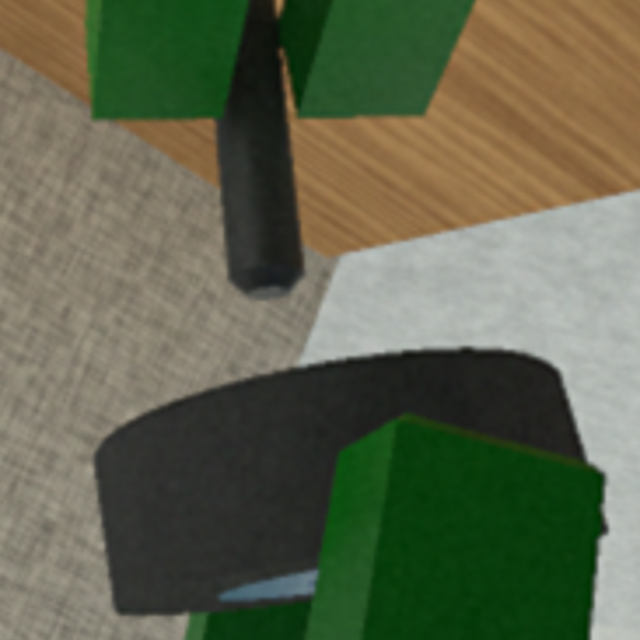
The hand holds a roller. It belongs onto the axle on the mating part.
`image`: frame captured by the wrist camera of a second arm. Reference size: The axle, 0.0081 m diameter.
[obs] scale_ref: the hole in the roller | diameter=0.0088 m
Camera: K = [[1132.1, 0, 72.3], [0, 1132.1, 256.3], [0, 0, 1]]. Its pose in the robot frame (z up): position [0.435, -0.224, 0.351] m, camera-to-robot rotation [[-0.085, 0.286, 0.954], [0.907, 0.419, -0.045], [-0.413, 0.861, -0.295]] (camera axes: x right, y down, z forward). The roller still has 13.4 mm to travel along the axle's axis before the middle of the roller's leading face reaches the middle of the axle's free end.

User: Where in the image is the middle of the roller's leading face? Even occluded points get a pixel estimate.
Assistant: (318, 420)
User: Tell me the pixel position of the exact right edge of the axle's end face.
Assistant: (289, 291)
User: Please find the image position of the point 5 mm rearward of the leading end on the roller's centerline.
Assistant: (329, 469)
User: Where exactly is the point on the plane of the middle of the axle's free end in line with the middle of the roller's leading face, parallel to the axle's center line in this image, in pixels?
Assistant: (304, 293)
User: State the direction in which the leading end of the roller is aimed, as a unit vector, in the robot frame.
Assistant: [0.11, -0.52, -0.85]
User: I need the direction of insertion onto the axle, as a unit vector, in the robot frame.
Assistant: [0.04, -0.44, -0.90]
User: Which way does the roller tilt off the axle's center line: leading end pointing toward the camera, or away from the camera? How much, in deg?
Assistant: Away, 2°
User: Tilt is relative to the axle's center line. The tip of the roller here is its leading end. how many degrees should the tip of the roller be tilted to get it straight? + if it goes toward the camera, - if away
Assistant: +2°
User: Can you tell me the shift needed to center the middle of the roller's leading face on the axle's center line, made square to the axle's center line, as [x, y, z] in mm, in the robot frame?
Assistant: [0.2, -3.4, 1.7]
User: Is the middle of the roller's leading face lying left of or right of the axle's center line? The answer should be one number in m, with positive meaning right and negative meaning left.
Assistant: +0.0037
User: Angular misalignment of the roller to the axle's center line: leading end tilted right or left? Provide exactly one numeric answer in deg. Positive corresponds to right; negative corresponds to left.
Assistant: -6
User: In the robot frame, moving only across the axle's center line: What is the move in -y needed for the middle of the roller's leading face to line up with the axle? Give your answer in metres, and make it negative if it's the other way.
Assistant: +0.0034
